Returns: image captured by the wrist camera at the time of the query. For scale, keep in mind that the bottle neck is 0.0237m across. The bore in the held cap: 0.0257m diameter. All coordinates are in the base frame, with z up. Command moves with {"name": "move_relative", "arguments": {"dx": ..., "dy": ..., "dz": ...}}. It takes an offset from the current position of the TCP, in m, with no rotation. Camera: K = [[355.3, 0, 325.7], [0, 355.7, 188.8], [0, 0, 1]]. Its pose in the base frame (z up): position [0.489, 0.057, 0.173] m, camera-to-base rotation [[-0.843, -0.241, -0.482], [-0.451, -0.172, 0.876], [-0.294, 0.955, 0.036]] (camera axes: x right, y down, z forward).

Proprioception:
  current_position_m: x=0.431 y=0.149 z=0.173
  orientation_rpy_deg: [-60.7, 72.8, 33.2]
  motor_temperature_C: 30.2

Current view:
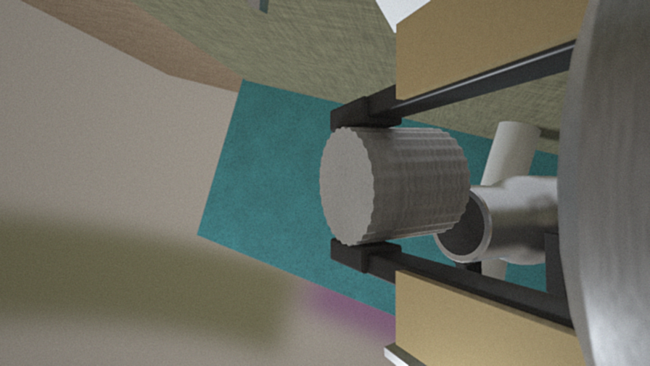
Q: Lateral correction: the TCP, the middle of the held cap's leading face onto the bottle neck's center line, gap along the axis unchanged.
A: {"name": "move_relative", "arguments": {"dx": -0.003, "dy": -0.005, "dz": 0.012}}
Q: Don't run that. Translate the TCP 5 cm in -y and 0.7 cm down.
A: {"name": "move_relative", "arguments": {"dx": 0.000, "dy": -0.050, "dz": -0.007}}
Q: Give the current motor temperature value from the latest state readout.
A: 30.2 C
